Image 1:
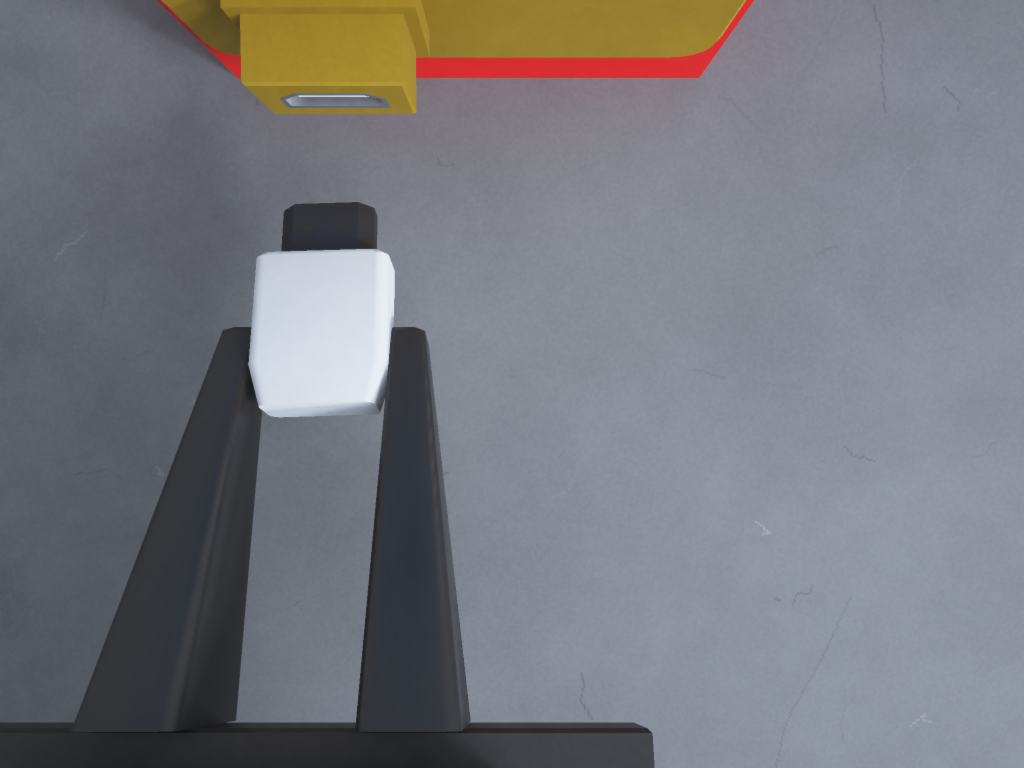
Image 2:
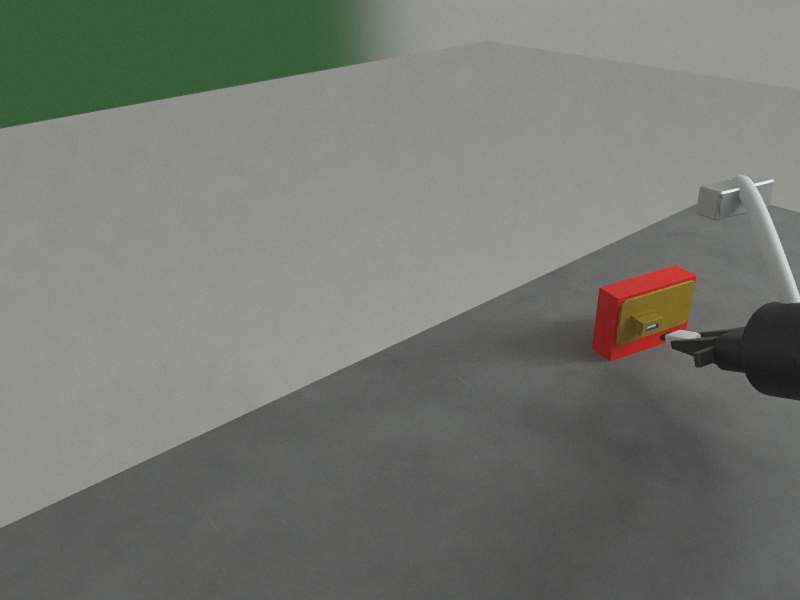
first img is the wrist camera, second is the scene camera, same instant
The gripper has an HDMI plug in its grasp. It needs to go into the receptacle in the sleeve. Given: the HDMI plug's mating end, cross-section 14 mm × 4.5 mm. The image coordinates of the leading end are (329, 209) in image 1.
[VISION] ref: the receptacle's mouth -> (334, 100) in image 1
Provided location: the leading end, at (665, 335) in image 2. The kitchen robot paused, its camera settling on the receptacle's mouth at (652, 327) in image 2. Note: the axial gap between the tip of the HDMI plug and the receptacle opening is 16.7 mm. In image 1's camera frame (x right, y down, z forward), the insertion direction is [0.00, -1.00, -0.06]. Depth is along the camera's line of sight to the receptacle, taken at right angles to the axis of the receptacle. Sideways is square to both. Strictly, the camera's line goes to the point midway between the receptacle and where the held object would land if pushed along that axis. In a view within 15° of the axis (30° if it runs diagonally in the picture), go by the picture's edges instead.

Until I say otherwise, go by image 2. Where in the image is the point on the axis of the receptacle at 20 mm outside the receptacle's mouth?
(668, 337)
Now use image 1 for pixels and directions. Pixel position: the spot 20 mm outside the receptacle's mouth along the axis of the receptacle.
(336, 231)
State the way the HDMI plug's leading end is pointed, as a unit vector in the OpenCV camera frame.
[-0.03, -0.96, 0.29]
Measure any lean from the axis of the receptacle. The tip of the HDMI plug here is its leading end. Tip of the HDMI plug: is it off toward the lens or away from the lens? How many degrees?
Away from the lens, 20°
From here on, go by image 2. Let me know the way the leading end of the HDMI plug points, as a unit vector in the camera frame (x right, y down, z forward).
[-0.44, -0.08, 0.89]
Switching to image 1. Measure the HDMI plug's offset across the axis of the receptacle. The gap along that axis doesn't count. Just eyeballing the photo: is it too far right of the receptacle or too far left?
It's too far left.
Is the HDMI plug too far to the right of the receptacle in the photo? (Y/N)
N
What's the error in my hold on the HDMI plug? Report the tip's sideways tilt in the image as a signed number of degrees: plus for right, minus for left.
3°
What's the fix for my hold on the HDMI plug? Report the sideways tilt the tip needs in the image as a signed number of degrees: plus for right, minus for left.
-3°
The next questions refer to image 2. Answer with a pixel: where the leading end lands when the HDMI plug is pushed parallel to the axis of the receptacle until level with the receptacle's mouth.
(651, 327)
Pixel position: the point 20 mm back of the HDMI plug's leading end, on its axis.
(683, 338)
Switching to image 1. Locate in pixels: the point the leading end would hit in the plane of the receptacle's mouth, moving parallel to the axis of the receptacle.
(328, 100)
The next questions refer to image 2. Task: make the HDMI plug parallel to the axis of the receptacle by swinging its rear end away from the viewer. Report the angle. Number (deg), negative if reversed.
11
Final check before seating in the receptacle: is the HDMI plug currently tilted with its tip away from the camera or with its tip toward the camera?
It is tilted with its tip 11° away from the camera.
